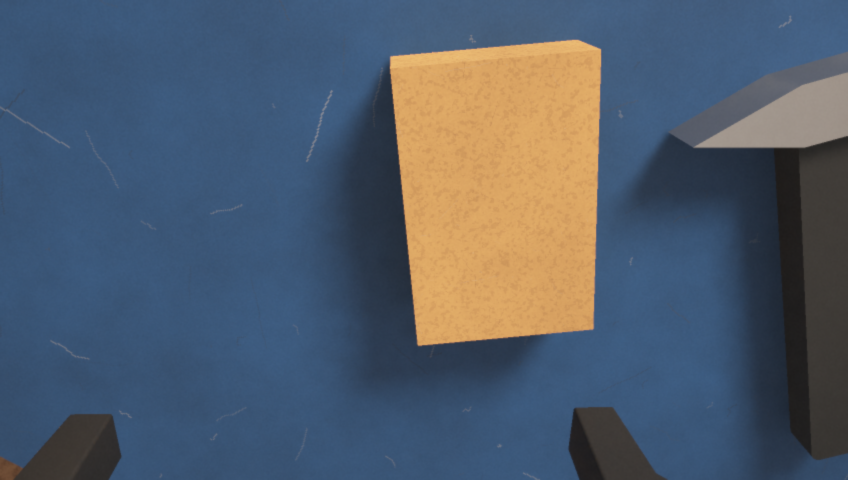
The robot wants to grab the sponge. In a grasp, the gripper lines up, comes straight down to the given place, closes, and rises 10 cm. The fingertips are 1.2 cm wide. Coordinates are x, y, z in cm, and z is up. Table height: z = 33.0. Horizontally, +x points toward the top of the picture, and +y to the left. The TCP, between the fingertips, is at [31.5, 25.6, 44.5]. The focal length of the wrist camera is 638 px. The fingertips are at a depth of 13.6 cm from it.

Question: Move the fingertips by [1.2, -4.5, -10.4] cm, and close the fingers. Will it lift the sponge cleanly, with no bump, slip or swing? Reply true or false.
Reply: true

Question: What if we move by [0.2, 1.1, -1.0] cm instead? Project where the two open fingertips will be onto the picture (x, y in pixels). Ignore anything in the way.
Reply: [81, 401] and [513, 395]

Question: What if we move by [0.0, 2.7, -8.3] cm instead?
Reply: [134, 267] and [428, 266]
